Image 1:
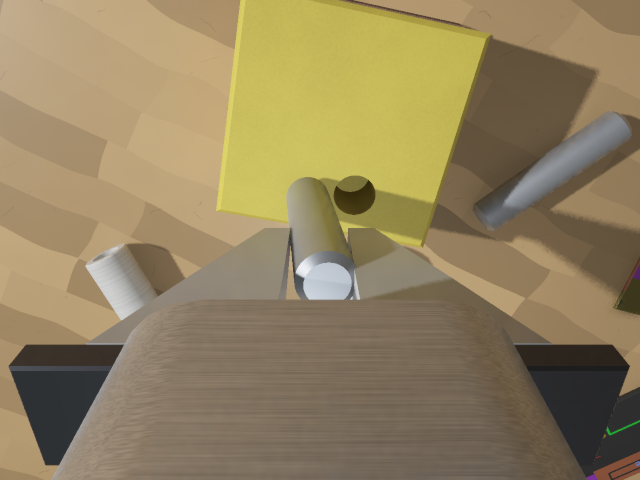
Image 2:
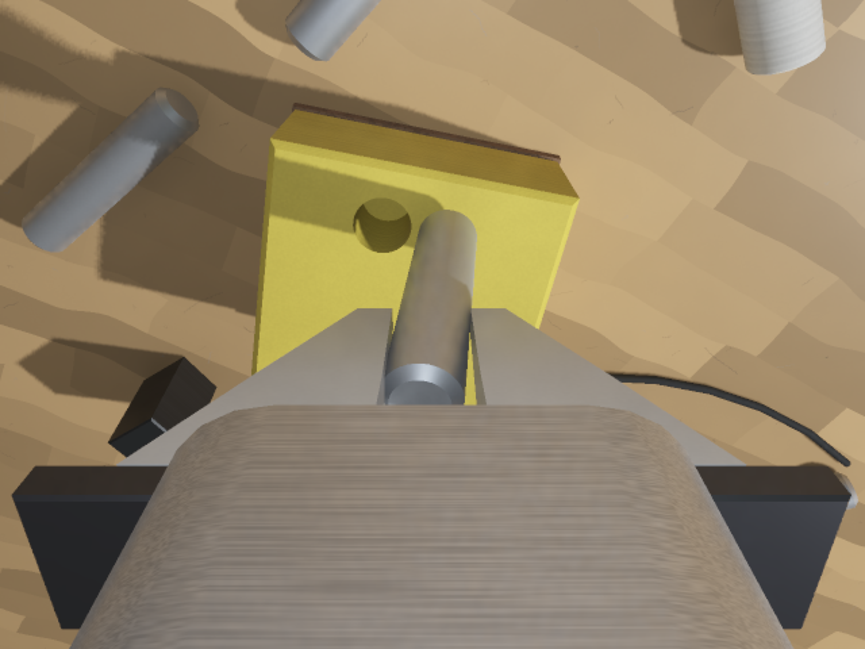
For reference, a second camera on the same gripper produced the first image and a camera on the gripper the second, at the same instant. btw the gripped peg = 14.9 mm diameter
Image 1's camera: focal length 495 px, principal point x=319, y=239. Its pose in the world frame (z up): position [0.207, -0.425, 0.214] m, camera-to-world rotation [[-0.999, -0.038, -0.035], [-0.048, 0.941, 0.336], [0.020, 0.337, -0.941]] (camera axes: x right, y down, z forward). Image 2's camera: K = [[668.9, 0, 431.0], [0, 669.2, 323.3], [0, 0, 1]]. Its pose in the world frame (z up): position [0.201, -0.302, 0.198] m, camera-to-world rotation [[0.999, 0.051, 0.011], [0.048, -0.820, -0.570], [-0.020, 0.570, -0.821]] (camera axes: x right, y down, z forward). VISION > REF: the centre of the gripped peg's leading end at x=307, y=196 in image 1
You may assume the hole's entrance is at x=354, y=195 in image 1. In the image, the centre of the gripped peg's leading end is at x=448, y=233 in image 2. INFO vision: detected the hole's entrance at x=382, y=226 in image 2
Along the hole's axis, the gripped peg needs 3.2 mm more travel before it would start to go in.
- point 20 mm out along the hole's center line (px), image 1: x=358, y=217
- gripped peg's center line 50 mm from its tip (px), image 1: x=320, y=252
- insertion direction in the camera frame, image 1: [0.00, -0.43, 0.90]
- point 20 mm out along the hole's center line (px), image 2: x=376, y=256
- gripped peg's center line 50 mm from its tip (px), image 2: x=430, y=344
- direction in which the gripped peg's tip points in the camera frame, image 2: [0.09, -0.54, 0.84]
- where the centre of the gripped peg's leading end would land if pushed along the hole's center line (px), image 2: x=447, y=229
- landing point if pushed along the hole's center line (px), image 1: x=307, y=192
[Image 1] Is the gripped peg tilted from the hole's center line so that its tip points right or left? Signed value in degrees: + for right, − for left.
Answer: -5
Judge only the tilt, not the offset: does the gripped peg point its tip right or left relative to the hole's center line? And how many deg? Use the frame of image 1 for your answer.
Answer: left, 5 deg
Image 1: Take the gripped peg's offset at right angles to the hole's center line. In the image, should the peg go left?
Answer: No
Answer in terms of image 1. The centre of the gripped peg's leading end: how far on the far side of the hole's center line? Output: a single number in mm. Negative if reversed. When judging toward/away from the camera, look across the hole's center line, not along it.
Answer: -2.1
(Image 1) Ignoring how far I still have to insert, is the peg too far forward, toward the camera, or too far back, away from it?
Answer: It's too far forward.
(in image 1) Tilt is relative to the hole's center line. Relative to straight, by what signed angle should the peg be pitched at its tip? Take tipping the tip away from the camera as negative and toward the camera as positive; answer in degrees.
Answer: +3°
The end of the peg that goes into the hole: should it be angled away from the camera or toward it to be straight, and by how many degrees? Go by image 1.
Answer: Toward the camera, 3°
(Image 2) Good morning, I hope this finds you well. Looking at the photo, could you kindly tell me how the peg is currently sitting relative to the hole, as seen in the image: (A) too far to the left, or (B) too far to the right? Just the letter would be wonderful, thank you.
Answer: B
